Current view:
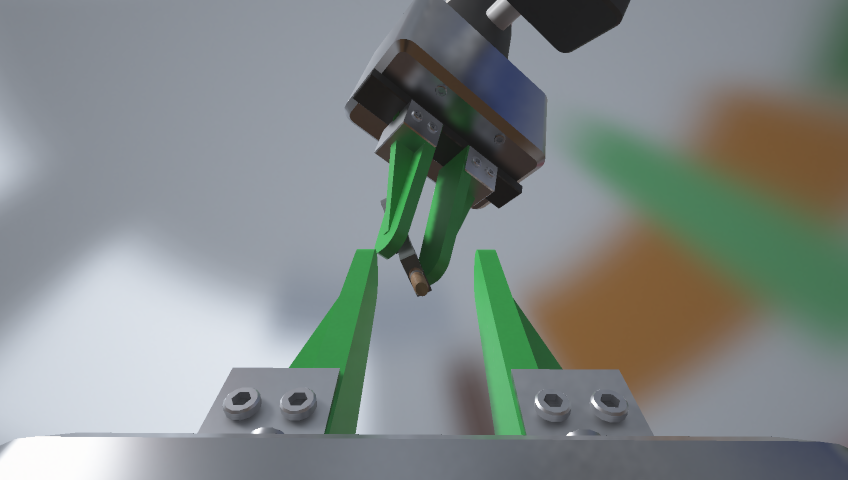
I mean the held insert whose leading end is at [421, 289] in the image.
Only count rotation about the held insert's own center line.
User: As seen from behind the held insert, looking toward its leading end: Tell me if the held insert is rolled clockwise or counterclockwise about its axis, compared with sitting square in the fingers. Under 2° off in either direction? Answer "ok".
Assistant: Counterclockwise

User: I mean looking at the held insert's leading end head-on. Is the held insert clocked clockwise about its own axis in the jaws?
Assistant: Yes

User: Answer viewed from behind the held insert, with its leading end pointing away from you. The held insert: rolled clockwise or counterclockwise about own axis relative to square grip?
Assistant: Counterclockwise

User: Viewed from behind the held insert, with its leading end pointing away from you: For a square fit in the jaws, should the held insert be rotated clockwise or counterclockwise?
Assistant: Clockwise
